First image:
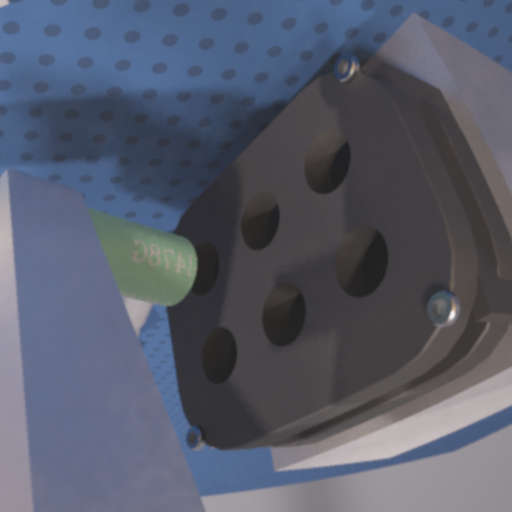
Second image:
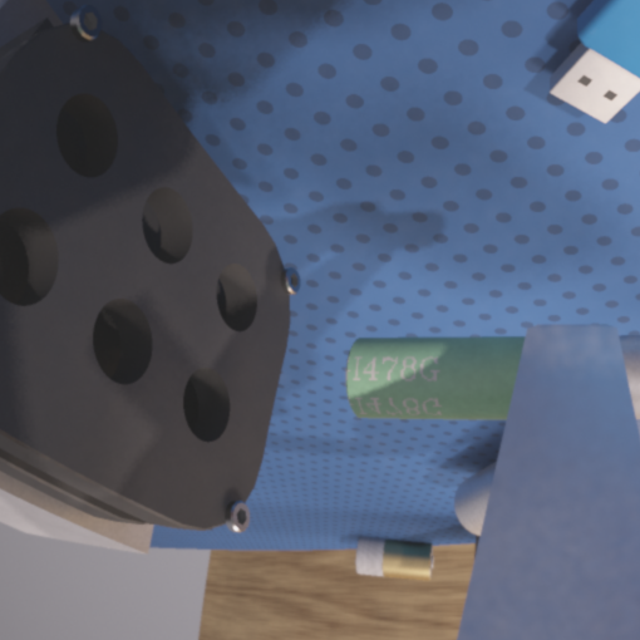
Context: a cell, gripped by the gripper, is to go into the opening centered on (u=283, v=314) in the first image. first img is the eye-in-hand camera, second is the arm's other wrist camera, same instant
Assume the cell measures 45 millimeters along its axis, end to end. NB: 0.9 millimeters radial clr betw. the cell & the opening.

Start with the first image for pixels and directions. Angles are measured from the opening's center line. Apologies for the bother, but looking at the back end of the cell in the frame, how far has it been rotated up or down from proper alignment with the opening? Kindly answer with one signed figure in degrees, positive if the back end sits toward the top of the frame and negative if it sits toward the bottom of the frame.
+5°
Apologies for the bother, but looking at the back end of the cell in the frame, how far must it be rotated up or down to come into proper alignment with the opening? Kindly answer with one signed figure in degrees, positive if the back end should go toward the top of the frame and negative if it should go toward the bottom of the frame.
-5°
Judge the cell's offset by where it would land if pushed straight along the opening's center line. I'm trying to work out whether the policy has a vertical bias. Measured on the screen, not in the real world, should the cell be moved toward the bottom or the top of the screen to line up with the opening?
Bottom
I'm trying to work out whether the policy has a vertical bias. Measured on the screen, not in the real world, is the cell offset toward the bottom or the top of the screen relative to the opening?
Top
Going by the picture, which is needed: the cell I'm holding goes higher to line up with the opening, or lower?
lower
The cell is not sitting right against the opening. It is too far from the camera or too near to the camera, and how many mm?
Too near to the camera, by 11.5 mm.
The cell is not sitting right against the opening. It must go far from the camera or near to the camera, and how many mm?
Far from the camera, by 11.5 mm.
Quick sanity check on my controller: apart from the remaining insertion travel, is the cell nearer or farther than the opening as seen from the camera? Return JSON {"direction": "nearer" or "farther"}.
{"direction": "nearer"}
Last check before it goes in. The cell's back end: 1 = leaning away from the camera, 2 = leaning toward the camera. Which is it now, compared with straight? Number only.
2
